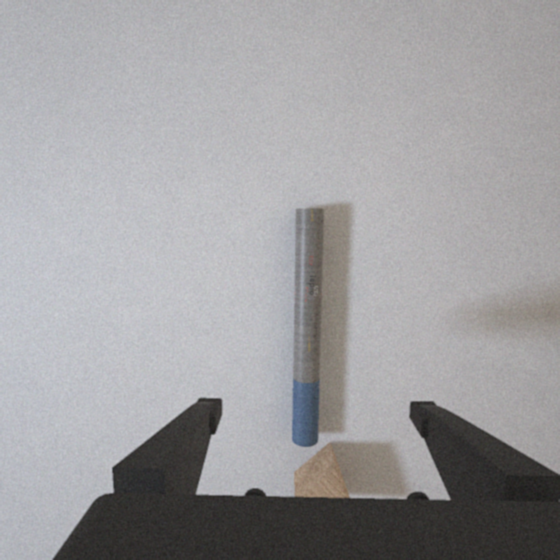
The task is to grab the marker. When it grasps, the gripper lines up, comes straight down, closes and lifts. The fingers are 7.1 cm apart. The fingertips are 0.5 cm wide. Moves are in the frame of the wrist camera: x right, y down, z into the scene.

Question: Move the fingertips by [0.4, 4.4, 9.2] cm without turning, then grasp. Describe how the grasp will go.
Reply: It's held firmly, and lifts cleanly.
